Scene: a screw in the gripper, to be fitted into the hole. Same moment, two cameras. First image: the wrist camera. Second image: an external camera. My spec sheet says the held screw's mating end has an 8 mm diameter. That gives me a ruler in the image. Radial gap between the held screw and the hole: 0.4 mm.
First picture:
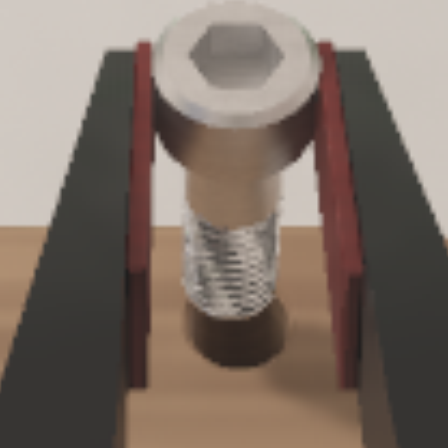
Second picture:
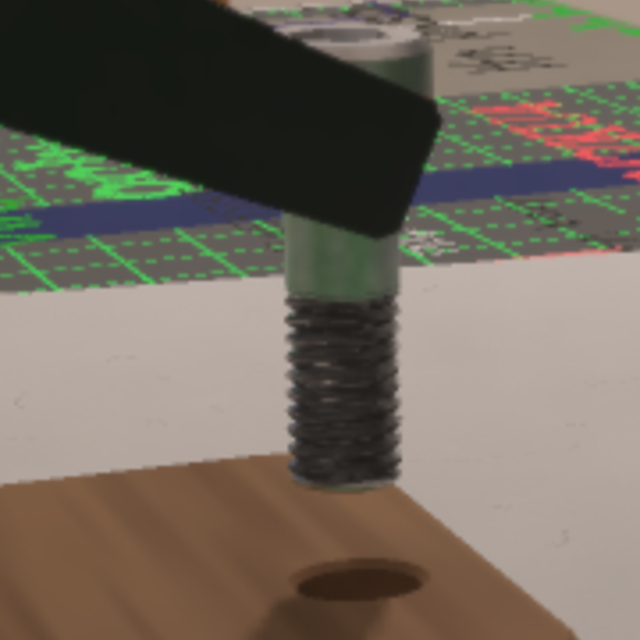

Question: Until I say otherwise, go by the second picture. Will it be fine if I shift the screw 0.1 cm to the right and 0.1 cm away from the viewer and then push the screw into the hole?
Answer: No. That move goes the wrong way. Shift the screw 0.1 cm to the right and 0.1 cm toward the viewer. Then guide it straight in.
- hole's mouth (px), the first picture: (239, 321)
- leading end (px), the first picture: (230, 282)
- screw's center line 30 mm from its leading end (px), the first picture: (236, 57)
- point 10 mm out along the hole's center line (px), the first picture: (239, 259)
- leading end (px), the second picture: (345, 477)
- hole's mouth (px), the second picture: (358, 579)
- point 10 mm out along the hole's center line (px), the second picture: (353, 439)
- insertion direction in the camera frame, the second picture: [0.02, 0.96, 0.29]
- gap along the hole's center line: 0.7 cm
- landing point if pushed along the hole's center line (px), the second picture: (349, 577)
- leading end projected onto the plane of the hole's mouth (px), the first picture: (230, 326)

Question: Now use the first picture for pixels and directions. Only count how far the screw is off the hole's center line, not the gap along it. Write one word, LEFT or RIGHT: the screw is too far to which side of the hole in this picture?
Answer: LEFT

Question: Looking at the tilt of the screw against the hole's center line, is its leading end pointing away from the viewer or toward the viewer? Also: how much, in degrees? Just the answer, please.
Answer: toward, 1°

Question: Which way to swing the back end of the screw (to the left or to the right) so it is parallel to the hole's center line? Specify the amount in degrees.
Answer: left, 1°
